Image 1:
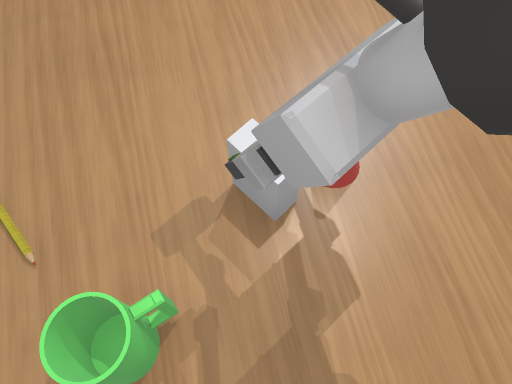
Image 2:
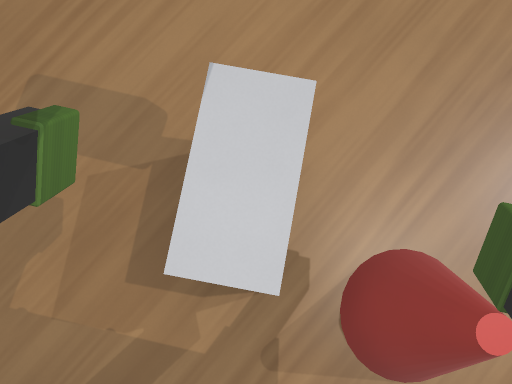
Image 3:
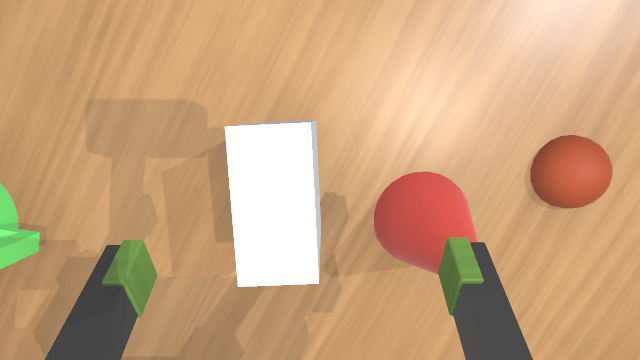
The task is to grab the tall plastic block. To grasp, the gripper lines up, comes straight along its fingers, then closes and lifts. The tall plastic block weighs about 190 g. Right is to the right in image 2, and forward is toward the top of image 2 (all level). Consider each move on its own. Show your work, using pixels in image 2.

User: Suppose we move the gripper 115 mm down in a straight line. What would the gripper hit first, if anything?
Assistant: Path of the gripper's tip: (277, 191) to (267, 237)
Height above the table: 127 mm to 11 mm
After 72 mm, a finger hits the plastic cone at (432, 306).
Answer: The plastic cone

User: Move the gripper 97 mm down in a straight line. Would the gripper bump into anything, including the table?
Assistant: Path of the gripper's tip: (277, 191) to (268, 233)
Height above the table: 127 mm to 30 mm
After 73 mm, a finger hits the plastic cone at (431, 305).
Answer: Yes.
